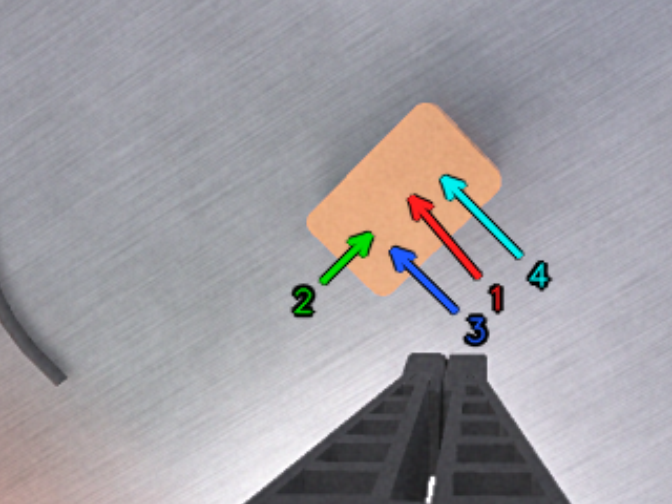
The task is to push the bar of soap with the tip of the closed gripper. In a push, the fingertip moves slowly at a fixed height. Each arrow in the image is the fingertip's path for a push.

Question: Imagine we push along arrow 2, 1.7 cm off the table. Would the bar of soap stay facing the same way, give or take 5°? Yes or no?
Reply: Yes
